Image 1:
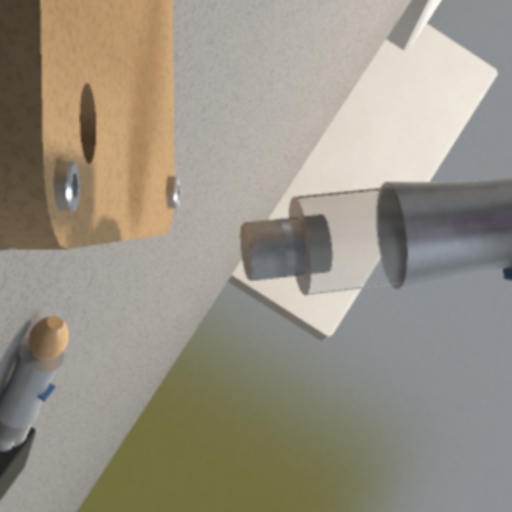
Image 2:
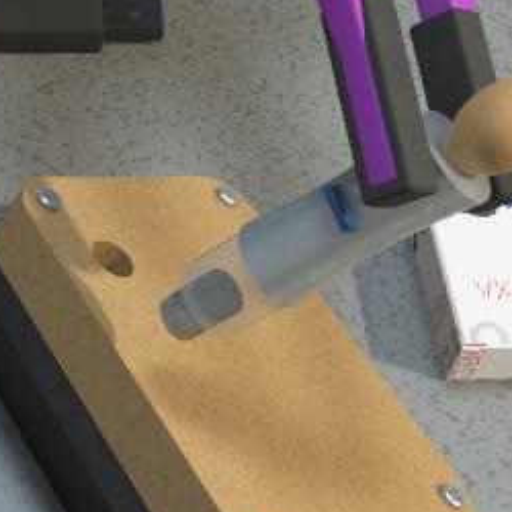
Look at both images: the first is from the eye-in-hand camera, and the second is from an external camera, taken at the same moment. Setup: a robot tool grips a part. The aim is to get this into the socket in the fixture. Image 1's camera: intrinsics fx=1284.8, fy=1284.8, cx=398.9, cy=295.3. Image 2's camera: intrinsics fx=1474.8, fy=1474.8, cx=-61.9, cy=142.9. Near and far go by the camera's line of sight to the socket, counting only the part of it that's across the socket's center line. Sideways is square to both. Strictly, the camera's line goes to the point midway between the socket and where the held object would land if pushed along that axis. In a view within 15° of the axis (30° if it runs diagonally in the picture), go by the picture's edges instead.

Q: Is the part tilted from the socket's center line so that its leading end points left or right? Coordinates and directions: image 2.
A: Left

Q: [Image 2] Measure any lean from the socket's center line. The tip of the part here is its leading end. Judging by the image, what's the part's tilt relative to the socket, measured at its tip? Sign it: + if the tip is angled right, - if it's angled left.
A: -16°

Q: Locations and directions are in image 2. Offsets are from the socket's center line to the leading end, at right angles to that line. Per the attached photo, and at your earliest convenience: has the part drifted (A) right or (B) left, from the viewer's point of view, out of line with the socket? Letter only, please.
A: A

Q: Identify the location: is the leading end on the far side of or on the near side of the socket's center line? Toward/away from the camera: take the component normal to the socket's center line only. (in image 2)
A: Near side

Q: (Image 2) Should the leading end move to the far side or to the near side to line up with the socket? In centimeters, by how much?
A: Far side, 2.18 cm

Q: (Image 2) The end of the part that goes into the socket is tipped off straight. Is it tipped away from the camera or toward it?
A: away

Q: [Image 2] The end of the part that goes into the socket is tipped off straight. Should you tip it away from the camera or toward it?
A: toward
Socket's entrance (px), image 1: (88,123)
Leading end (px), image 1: (245,252)
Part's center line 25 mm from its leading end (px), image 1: (456,228)
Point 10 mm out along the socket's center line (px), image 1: (195,124)
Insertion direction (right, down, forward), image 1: [-1.00, 0.00, -0.03]
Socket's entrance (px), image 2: (112,258)
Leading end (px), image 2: (175,319)
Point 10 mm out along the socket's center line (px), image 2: (147,214)
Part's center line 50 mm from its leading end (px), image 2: (489,137)
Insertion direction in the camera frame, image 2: [-0.46, 0.70, 0.54]
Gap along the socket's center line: 1.27 cm
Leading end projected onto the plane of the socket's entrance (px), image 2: (126,377)
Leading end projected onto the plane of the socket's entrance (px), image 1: (130,252)

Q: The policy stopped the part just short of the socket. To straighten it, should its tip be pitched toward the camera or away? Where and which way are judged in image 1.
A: Its tip should be pitched away from the camera.

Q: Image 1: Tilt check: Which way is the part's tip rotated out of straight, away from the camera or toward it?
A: The tip is rotated 15° toward the camera.

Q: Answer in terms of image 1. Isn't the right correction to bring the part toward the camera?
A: Yes

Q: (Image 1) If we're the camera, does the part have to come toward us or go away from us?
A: toward us
